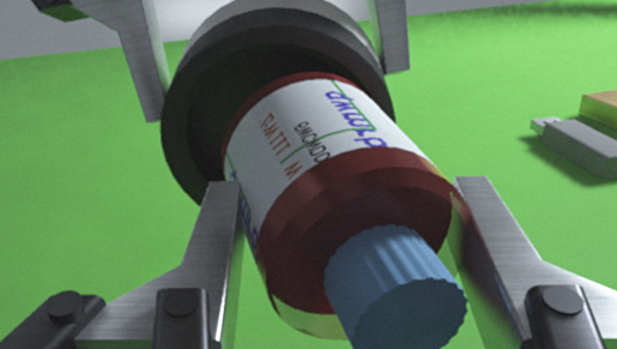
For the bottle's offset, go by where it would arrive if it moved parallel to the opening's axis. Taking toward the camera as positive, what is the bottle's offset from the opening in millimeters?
2 mm

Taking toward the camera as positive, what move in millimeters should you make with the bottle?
-2 mm

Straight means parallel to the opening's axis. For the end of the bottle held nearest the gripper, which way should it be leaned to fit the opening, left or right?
left

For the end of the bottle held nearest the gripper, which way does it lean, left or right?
right

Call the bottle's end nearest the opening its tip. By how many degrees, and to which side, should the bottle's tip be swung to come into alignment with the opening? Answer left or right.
16.0 degrees, right

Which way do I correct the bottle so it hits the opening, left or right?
left

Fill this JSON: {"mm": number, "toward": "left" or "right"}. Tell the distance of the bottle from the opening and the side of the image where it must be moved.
{"mm": 5, "toward": "left"}

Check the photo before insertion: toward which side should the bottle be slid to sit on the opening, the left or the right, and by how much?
The left, 5 mm
